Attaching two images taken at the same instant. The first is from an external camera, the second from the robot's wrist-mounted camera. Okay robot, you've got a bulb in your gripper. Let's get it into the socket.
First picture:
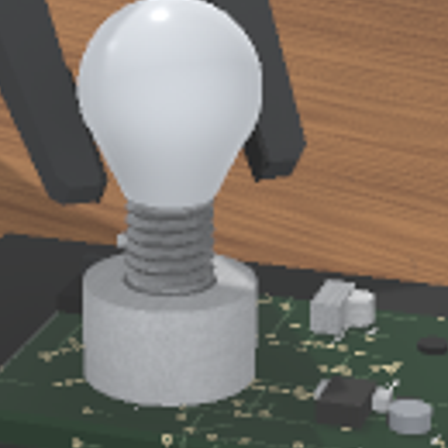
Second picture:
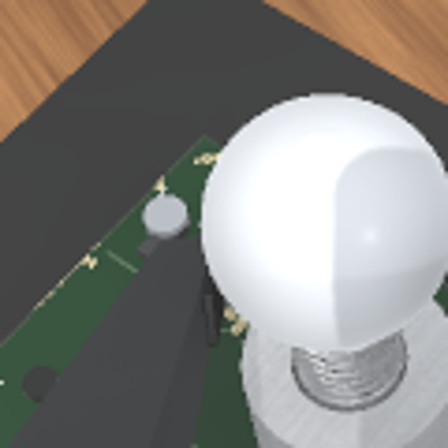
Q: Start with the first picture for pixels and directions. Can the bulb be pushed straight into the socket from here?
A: Yes. It's lined up and straight, so push it straight in.

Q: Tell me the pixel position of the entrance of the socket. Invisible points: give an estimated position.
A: (169, 279)

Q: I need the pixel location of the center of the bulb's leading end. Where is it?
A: (169, 278)

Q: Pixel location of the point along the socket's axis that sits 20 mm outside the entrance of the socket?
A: (169, 135)

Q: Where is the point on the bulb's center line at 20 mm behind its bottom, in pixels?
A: (170, 134)

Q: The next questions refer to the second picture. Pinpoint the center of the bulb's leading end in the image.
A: (349, 358)

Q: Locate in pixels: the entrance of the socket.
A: (349, 359)

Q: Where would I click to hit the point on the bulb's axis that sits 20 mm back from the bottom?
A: (333, 258)

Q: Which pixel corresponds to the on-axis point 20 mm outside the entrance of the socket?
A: (334, 259)

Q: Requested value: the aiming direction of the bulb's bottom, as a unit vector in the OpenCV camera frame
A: [0.10, 0.60, 0.80]

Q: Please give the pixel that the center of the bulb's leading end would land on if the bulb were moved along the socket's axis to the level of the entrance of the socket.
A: (349, 359)

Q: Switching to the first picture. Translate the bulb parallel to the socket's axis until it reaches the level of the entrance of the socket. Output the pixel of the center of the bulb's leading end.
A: (169, 279)

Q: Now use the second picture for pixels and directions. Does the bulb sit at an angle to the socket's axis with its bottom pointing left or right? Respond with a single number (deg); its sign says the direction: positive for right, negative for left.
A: 0.0
